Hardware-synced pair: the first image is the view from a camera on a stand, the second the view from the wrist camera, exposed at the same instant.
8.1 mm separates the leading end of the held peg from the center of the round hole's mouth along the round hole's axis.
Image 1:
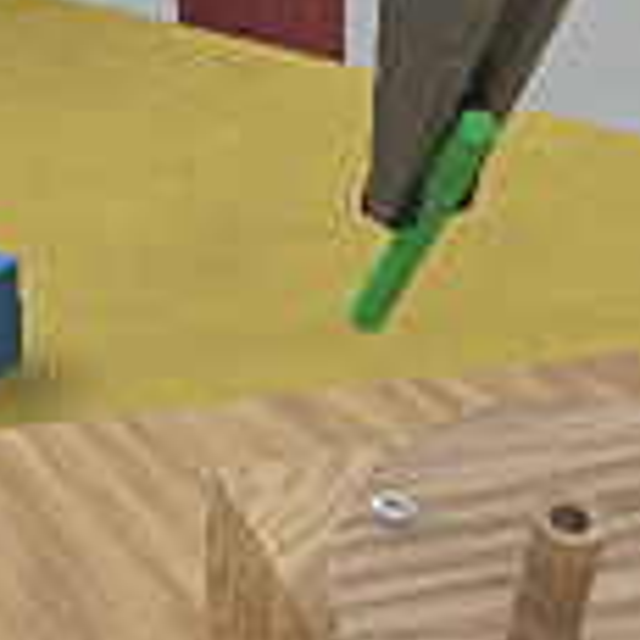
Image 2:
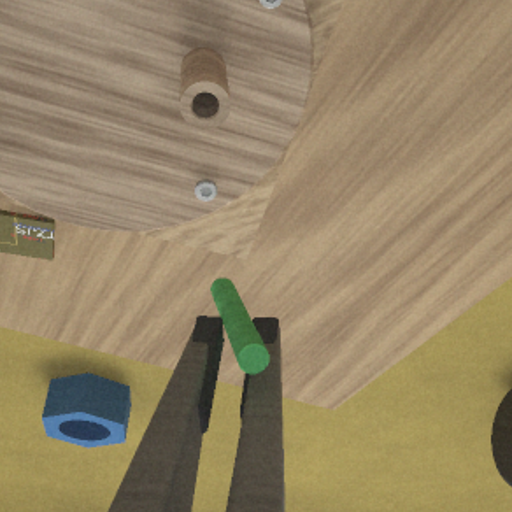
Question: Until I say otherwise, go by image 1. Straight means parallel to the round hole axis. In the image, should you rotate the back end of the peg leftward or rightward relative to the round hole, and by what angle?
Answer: Leftward, 12°
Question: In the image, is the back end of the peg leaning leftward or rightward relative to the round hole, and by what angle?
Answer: Rightward, 12°
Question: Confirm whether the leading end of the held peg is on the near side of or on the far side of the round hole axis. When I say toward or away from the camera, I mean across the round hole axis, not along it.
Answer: far side
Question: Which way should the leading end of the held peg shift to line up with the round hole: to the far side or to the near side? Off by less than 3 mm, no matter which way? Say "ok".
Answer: near side
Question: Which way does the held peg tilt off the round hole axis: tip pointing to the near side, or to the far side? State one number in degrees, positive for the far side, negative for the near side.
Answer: +16
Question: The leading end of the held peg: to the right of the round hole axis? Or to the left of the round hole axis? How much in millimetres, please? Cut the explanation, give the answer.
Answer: left, 35 mm
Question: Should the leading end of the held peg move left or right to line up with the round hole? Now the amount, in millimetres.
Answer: right, 35 mm
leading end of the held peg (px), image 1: [366, 317]
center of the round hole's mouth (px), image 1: [570, 517]
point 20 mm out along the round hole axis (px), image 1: [596, 412]
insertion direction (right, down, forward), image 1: [-0.19, 0.75, 0.64]
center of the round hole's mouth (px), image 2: [205, 105]
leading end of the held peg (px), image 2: [222, 288]
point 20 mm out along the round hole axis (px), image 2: [207, 142]
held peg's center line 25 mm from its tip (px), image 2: [235, 318]
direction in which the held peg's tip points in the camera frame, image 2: [-0.20, -0.19, 0.96]
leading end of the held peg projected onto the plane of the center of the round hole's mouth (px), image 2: [221, 270]
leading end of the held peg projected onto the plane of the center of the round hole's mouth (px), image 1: [357, 359]
